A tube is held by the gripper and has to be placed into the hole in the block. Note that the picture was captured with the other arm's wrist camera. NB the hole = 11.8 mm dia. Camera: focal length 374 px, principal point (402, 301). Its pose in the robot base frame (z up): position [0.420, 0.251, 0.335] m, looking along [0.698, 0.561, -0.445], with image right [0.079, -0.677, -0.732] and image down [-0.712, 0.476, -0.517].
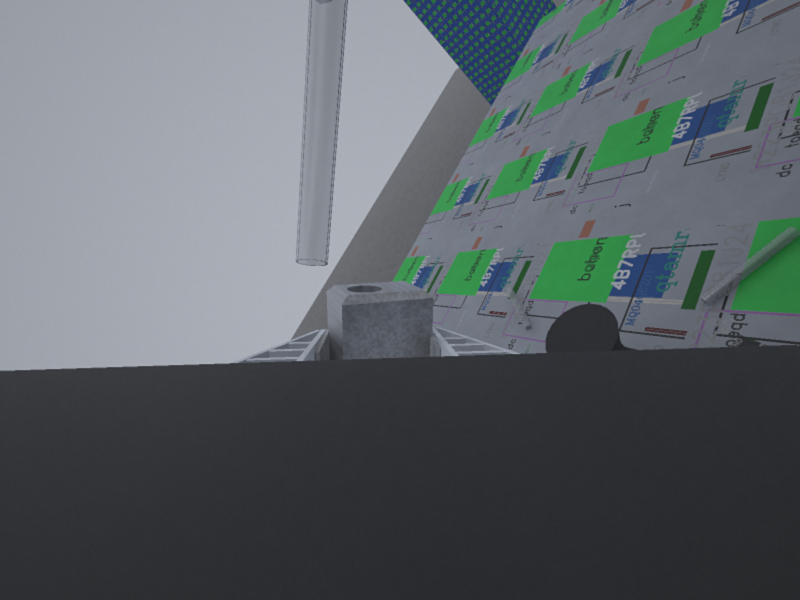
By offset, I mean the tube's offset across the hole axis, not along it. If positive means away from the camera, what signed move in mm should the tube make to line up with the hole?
+14.8 mm
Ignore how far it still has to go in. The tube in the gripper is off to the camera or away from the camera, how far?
To the camera, 14.8 mm.
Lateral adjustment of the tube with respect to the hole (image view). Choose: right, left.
Right
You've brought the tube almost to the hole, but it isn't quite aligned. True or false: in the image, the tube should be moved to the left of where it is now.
False
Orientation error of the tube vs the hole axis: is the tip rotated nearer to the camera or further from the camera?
further
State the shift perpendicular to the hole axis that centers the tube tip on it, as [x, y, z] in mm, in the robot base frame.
[15.4, -1.3, -15.0]
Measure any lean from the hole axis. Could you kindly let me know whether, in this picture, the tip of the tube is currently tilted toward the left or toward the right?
The tip is tilted toward the left.
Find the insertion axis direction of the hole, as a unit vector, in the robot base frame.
[-0.53, 0.60, -0.60]
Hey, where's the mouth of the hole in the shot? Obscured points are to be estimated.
(364, 288)
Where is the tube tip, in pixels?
(311, 262)
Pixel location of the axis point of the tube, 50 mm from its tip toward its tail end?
(324, 61)
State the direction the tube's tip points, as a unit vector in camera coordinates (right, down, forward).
[-0.13, 0.95, 0.28]
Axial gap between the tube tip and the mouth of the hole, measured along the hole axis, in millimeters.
10.9 mm
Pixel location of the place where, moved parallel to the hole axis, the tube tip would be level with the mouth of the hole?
(313, 300)
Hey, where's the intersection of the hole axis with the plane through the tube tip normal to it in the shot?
(364, 256)
